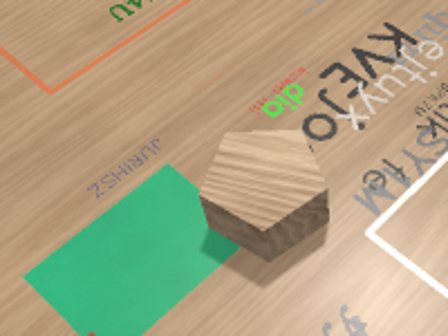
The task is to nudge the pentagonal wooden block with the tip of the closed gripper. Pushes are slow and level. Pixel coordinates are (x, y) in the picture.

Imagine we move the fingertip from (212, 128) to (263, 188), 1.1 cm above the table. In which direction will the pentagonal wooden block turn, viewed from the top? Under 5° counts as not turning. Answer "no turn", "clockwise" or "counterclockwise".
no turn
